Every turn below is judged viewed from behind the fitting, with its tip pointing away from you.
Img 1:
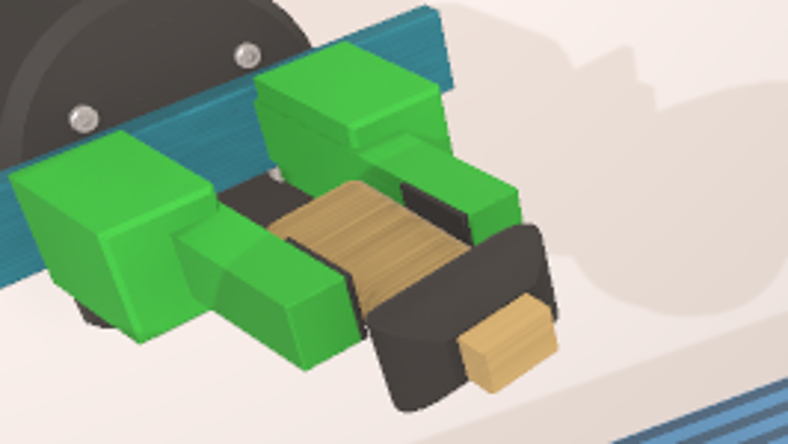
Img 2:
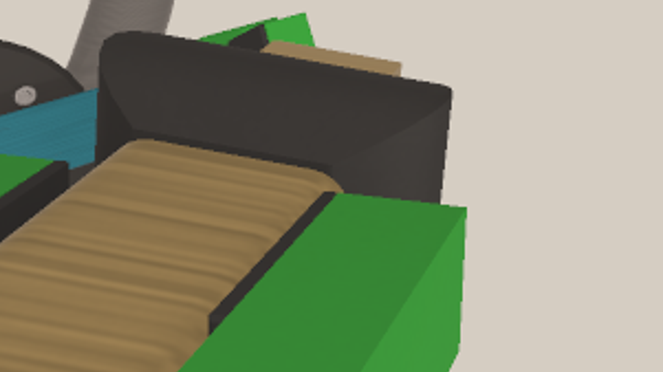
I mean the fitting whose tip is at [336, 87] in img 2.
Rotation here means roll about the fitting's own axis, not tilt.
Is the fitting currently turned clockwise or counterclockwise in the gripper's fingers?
Clockwise
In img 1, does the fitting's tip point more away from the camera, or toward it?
Toward
